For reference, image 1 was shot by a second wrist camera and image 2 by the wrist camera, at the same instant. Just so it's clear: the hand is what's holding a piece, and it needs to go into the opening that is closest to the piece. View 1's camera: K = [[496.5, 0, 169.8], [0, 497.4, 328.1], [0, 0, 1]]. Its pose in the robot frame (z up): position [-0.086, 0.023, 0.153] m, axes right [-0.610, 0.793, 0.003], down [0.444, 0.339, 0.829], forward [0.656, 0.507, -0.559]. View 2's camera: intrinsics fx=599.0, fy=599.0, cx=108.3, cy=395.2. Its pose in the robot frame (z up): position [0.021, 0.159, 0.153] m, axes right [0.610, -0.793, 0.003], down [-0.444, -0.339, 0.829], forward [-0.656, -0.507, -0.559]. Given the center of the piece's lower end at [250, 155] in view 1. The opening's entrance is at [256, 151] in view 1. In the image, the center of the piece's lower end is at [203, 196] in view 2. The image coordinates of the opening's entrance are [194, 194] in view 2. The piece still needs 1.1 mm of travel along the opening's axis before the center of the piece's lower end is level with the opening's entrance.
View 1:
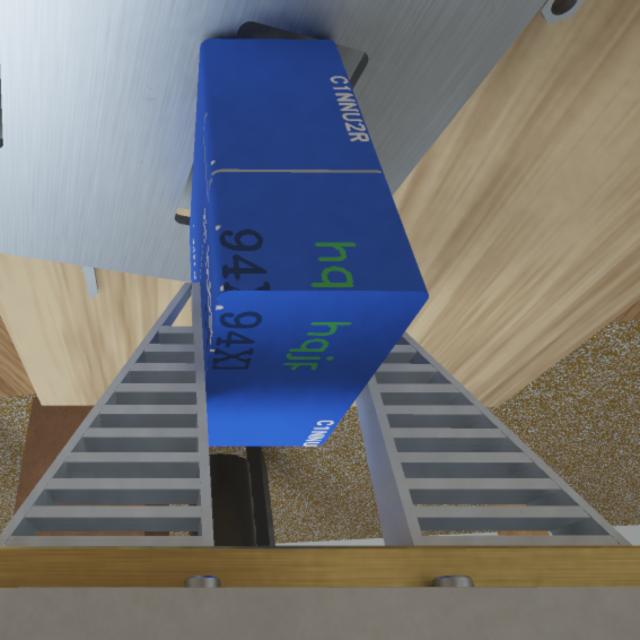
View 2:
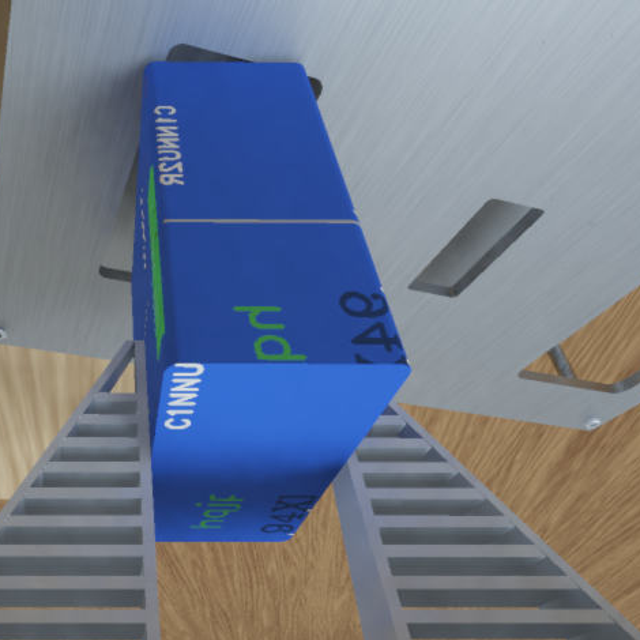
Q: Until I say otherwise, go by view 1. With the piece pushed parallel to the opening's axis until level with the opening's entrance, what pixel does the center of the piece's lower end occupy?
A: [249, 152]
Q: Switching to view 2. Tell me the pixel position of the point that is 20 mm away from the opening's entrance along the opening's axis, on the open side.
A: [202, 256]
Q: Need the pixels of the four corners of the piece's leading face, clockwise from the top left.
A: [144, 61], [307, 62], [244, 290], [131, 289]
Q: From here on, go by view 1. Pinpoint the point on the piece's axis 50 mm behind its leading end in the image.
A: [272, 308]
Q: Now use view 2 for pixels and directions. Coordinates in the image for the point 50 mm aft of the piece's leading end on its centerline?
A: [229, 380]
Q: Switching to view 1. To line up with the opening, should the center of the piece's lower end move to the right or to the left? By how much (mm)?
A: right, 2 mm
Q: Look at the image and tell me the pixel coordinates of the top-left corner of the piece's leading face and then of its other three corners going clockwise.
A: [200, 38], [338, 39], [284, 234], [189, 234]
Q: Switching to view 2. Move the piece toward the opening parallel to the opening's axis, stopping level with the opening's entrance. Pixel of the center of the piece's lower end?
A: [202, 193]
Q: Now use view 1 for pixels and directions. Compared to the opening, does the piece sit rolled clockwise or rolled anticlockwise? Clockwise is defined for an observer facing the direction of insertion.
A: anticlockwise
